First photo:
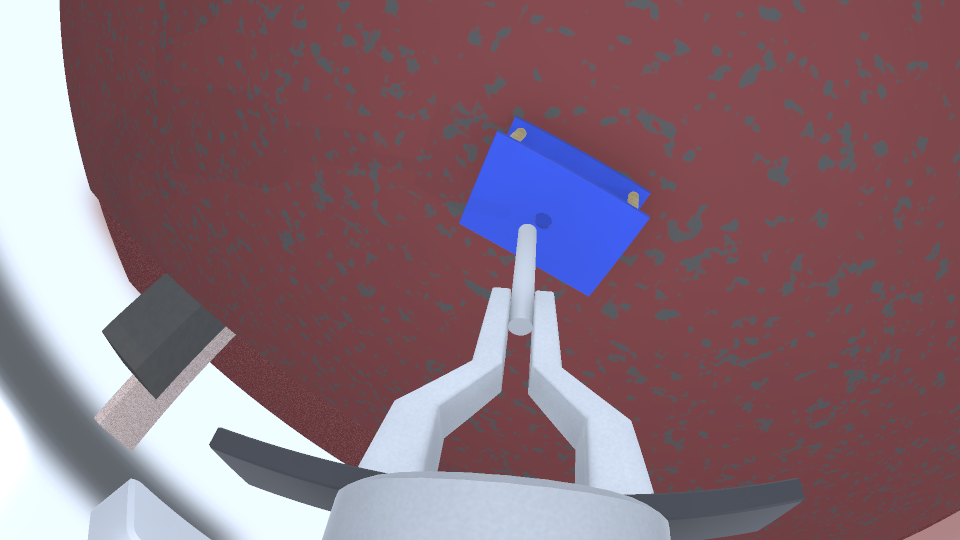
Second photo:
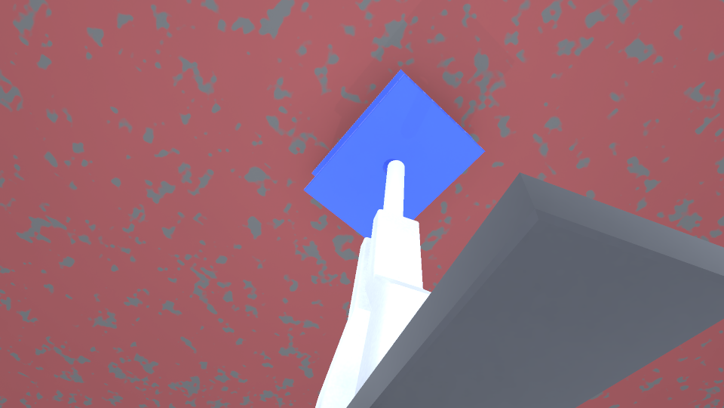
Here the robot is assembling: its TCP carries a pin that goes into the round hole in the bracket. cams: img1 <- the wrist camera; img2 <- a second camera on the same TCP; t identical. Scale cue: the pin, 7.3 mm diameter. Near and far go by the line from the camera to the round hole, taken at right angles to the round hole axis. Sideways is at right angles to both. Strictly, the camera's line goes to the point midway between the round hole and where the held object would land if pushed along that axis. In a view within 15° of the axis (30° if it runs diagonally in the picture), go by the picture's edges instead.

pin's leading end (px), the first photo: (527,231)
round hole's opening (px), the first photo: (542,221)
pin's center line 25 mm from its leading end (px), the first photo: (524,269)
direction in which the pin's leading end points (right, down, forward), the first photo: [0.11, -0.61, 0.79]
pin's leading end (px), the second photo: (396,167)
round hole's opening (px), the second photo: (391,167)
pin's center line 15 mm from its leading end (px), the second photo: (394,187)
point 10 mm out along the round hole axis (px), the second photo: (392,174)
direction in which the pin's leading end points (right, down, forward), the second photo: [0.11, -0.61, 0.79]
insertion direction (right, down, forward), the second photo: [0.03, -0.41, 0.91]
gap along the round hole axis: 11 mm
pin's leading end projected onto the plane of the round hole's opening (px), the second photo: (394,160)
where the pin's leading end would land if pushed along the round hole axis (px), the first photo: (534,219)
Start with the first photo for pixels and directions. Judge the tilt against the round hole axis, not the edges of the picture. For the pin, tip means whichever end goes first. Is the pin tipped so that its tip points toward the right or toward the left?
Its tip points toward the left.
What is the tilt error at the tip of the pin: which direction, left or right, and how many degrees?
Left, 13°
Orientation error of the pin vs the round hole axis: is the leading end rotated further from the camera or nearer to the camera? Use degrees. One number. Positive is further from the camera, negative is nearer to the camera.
5
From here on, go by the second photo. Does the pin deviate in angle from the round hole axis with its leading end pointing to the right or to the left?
right
